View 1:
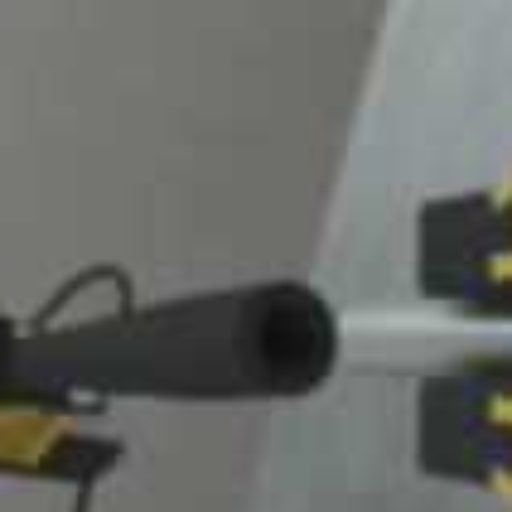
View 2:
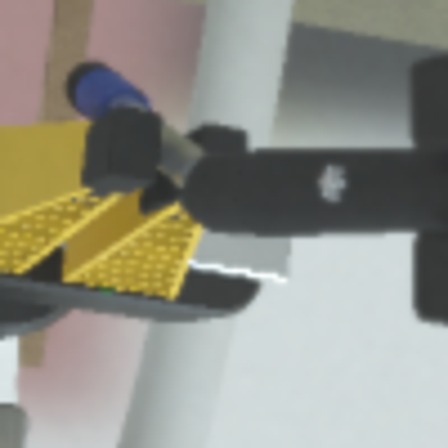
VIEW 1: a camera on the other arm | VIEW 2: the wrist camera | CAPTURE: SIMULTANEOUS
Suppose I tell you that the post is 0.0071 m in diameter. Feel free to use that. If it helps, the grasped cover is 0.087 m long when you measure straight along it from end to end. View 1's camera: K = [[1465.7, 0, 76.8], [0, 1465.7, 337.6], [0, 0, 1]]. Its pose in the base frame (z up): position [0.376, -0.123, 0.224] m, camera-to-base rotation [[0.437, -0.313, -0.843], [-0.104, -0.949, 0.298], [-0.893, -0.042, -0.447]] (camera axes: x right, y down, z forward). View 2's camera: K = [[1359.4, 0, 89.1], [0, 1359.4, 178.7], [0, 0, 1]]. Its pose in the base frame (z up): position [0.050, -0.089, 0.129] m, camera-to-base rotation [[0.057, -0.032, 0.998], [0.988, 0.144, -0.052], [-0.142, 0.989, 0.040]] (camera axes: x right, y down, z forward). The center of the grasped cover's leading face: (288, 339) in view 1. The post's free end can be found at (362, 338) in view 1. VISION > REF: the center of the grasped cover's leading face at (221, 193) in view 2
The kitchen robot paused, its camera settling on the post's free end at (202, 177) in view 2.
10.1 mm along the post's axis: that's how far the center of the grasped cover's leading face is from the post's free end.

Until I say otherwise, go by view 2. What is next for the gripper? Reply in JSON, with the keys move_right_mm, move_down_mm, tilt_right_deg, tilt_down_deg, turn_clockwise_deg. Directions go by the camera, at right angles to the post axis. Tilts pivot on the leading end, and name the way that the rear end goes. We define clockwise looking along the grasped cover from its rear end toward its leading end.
{"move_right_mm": 0.1, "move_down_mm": 0.0, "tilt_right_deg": -1, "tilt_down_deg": 15, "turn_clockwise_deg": 0}

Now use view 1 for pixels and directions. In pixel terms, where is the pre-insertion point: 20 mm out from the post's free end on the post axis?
(224, 338)

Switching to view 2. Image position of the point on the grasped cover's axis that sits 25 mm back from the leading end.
(280, 192)

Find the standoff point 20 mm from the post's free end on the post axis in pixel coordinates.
(243, 210)

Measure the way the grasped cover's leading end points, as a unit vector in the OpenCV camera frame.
[-0.23, 0.01, 0.97]

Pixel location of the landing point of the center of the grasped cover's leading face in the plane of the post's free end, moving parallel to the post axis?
(201, 177)

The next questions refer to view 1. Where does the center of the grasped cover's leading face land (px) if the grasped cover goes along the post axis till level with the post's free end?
(361, 339)

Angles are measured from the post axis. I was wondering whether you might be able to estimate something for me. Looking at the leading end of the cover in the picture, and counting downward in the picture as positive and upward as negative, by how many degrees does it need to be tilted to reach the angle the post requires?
+3°

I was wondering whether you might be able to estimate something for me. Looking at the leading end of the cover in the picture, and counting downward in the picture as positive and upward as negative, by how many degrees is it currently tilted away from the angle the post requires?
-3°
